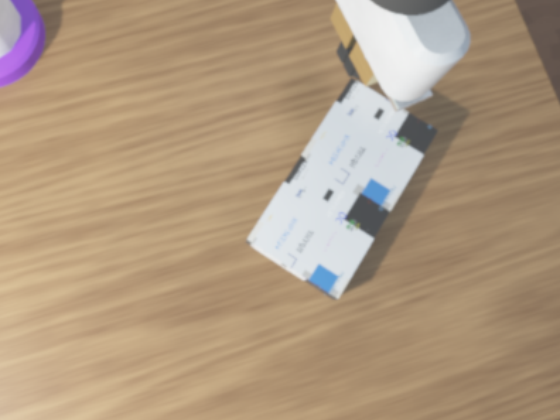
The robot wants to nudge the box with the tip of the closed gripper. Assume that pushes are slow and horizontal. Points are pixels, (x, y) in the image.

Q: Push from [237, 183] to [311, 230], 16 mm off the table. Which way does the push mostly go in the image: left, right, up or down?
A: right

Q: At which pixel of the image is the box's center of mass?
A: [342, 186]

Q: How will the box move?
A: It slides, and turns counterclockwise by about 25° (seen from above).
